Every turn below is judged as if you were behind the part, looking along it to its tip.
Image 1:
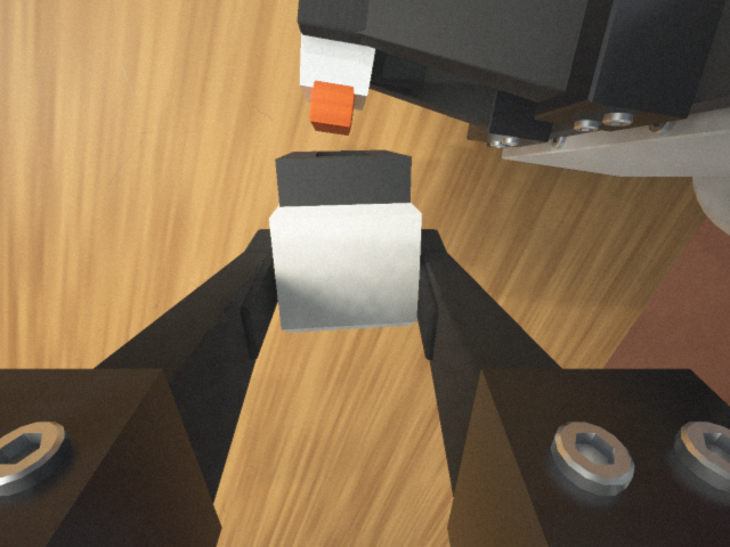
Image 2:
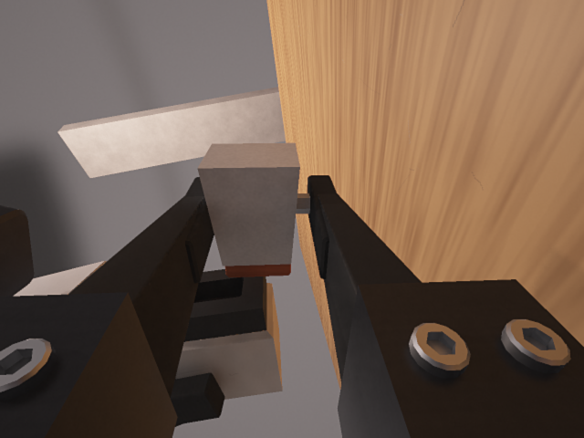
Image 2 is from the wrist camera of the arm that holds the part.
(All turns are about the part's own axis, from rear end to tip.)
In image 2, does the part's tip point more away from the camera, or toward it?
Away
